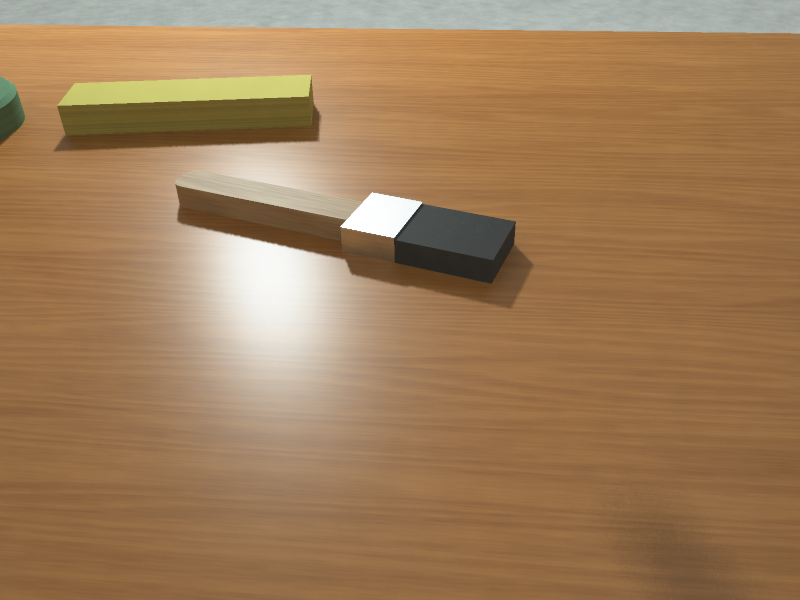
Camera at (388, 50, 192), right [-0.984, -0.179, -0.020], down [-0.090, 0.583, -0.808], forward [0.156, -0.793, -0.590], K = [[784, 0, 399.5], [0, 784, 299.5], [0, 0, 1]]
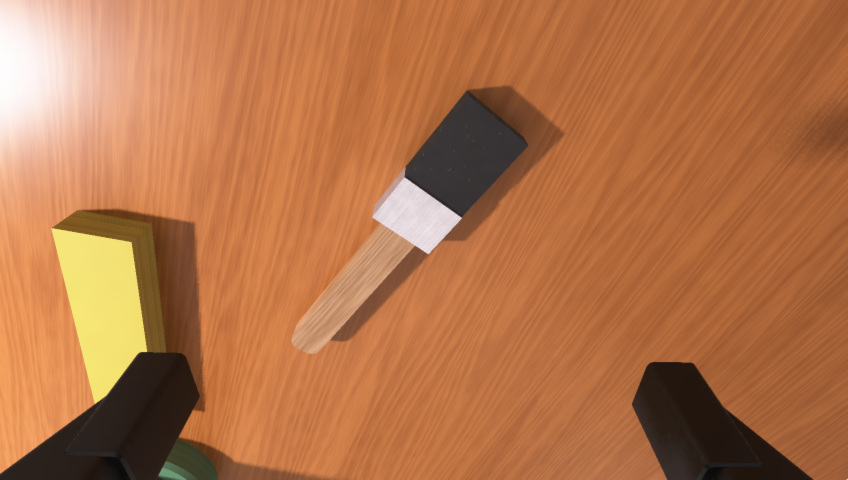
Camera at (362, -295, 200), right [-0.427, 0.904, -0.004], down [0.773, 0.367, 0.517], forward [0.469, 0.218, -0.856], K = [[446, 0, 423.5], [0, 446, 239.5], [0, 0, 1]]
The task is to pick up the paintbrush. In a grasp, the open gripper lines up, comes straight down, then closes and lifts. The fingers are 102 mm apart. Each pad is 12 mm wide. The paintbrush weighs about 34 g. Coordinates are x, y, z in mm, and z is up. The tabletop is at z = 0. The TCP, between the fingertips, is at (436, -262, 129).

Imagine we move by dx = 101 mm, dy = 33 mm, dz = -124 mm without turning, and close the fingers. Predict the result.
A finger hits the paintbrush on the way in.
